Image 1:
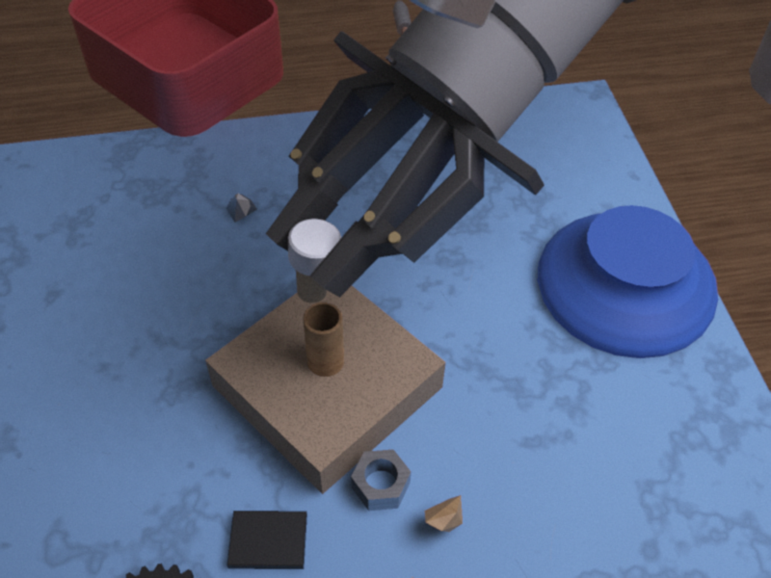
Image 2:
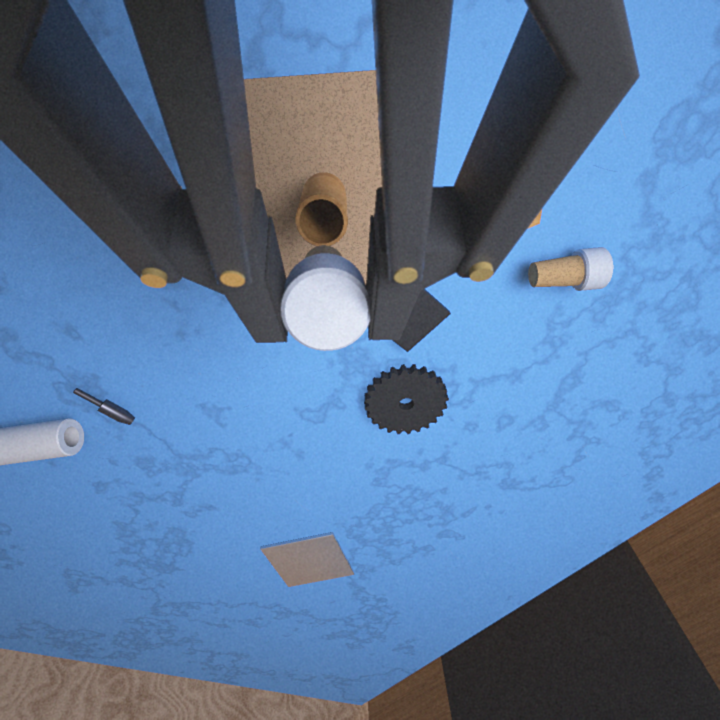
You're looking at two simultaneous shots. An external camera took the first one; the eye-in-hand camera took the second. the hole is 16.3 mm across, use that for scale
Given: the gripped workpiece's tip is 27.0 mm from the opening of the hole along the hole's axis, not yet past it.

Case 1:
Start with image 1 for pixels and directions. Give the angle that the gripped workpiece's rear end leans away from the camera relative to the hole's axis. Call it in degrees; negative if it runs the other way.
0
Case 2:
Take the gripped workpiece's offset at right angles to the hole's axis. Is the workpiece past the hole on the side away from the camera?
No
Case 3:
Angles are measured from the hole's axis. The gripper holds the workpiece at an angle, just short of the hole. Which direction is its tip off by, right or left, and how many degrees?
Left, 5 degrees
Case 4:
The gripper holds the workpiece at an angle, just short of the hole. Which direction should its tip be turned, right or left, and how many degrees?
Right, 5 degrees
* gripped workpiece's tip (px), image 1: (311, 291)
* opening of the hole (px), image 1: (322, 317)
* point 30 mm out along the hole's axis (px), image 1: (319, 279)
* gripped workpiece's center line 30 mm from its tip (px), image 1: (314, 248)
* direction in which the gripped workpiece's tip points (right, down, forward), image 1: [-0.11, 0.62, 0.78]
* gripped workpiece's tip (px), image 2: (324, 265)
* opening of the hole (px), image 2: (321, 222)
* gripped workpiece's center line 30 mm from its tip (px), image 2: (326, 301)
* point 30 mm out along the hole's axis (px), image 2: (318, 251)
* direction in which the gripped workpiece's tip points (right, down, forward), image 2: [-0.09, -0.50, 0.86]
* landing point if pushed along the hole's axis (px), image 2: (325, 238)
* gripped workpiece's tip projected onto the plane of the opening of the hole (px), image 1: (314, 325)
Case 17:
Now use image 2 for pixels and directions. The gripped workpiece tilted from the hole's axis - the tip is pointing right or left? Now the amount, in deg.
left, 2°
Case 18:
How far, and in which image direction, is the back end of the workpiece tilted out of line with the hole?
2° to the right
